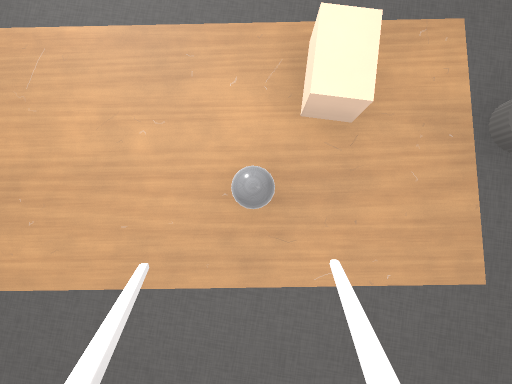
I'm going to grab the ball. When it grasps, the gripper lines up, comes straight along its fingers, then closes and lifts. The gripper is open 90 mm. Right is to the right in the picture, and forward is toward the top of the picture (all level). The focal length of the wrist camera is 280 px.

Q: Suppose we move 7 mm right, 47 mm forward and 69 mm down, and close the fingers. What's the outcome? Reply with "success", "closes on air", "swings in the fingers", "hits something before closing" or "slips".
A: success
